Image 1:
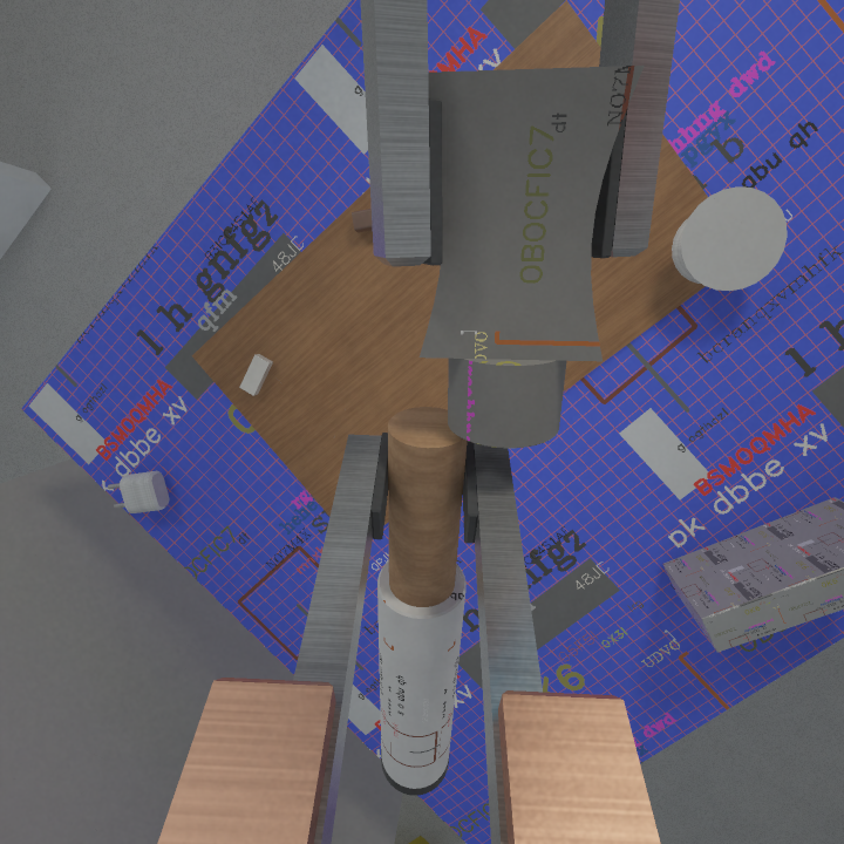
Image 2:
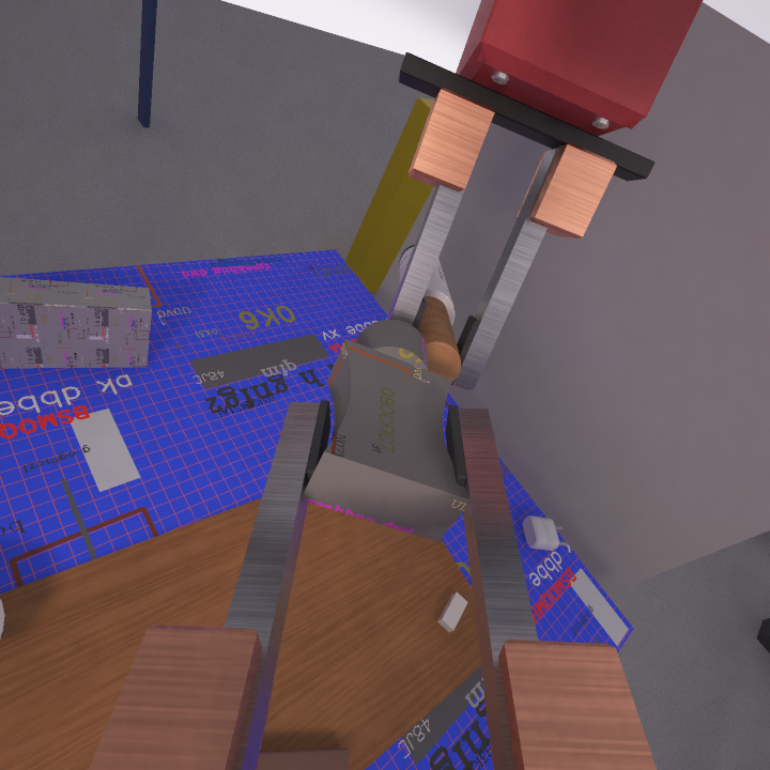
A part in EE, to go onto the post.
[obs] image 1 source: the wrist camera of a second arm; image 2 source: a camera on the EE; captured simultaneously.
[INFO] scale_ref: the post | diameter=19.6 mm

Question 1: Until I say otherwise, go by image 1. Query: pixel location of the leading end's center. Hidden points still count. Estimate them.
(502, 424)
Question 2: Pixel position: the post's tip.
(428, 426)
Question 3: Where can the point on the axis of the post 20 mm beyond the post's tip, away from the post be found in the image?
(431, 349)
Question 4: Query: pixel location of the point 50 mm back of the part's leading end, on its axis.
(516, 197)
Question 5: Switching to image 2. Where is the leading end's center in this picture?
(390, 351)
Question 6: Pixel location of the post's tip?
(434, 365)
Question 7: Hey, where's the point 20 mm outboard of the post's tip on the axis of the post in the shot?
(438, 392)
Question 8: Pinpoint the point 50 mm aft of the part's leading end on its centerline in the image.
(387, 444)
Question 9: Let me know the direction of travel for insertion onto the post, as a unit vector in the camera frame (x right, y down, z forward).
[0.03, -0.48, 0.88]
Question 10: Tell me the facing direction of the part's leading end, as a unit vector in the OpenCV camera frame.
[0.03, -0.58, 0.81]
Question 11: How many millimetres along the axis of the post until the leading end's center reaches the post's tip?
2 mm
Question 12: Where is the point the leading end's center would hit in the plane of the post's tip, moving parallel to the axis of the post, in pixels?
(390, 349)
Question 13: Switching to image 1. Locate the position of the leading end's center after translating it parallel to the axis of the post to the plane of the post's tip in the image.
(501, 429)
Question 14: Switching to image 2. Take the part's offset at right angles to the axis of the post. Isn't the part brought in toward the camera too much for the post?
Yes
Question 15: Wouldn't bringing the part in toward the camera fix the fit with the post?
No
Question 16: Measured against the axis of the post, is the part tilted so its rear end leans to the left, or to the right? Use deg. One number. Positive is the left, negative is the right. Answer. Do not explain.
1
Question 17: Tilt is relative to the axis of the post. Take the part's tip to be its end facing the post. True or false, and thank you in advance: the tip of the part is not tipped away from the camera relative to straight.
True
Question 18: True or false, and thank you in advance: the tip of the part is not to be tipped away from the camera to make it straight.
False
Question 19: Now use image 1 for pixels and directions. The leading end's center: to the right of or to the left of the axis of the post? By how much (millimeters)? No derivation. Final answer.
right, 18 mm
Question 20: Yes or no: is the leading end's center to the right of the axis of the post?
yes
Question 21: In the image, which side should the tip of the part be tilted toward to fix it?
Left
